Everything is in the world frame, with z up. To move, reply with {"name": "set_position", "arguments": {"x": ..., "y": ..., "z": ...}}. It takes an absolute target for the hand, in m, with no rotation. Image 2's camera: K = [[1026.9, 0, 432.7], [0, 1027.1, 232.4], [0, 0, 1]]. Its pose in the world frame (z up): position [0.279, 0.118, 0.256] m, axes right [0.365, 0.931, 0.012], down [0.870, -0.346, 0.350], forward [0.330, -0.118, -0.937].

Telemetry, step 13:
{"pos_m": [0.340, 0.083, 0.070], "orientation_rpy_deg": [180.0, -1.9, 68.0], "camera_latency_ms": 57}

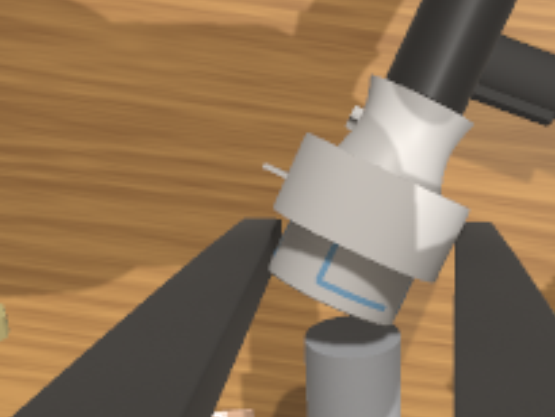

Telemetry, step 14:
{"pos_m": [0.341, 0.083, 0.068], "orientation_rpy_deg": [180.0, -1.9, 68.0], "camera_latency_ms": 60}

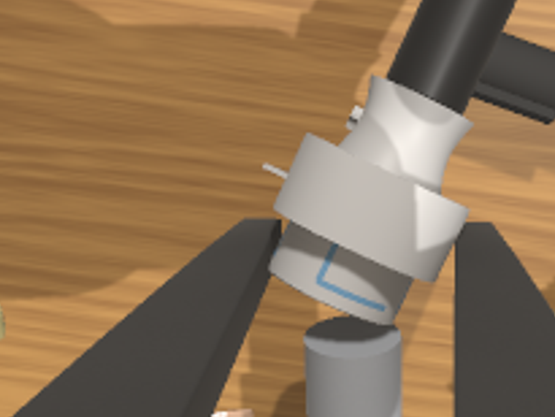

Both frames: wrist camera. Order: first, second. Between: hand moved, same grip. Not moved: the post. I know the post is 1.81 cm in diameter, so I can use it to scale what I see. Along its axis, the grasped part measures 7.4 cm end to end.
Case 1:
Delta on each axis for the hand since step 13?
[0.001, 0.000, -0.002]
